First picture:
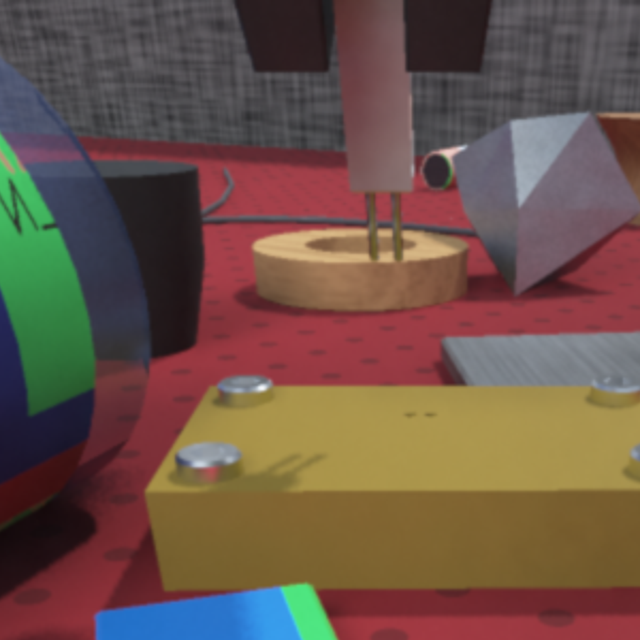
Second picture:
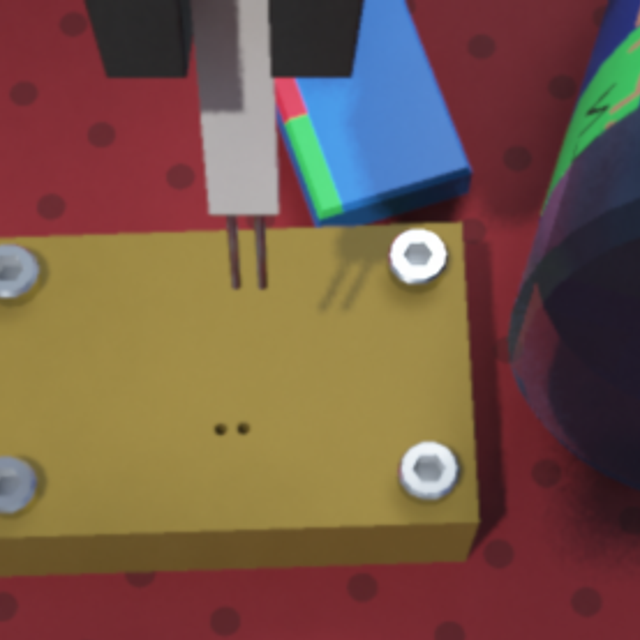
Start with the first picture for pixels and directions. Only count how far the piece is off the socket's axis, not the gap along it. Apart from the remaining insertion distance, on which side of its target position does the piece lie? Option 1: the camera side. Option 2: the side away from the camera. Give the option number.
1

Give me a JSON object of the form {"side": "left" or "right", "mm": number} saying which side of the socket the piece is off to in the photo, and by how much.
{"side": "left", "mm": 3}

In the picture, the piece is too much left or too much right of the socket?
Too much left

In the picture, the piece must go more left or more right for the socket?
More right

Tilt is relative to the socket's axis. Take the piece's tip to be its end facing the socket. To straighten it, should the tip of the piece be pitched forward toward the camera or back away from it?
The tip should be pitched forward toward the camera.

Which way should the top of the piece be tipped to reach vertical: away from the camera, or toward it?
away

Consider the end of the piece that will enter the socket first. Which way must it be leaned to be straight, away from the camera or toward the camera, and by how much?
Toward the camera, 22°
